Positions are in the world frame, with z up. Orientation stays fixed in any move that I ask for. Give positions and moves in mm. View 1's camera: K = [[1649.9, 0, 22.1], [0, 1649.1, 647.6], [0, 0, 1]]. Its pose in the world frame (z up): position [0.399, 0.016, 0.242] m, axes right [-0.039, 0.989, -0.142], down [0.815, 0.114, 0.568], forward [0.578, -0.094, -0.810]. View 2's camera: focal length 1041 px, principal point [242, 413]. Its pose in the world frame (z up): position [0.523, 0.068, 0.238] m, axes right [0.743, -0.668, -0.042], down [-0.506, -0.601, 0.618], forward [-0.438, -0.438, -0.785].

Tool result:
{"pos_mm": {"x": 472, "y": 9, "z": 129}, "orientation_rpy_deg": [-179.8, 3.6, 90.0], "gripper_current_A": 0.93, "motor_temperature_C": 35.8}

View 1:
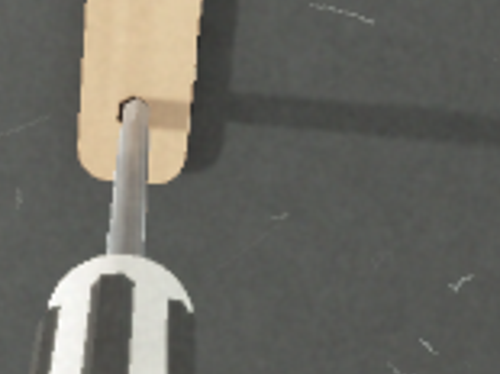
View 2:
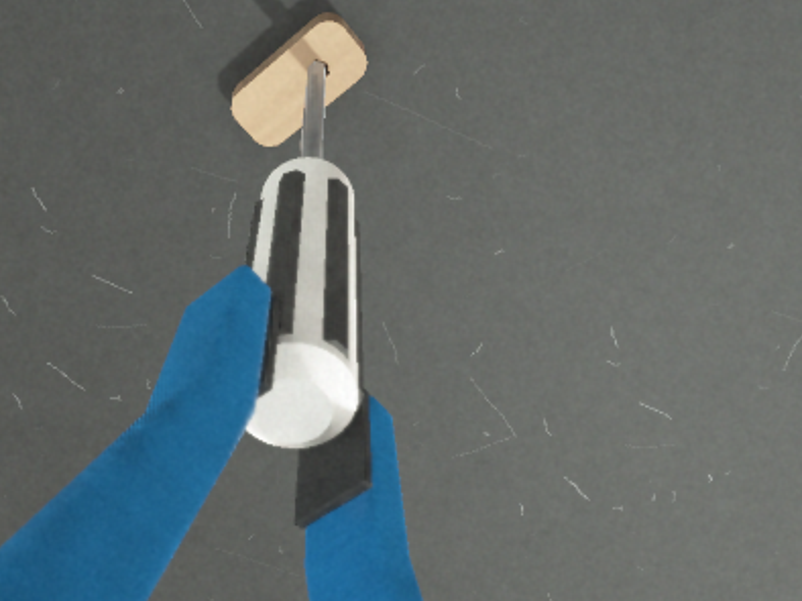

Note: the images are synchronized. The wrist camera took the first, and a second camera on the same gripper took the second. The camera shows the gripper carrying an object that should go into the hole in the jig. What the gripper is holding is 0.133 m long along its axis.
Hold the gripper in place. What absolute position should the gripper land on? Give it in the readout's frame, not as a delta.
{"x": 472, "y": 9, "z": 129}
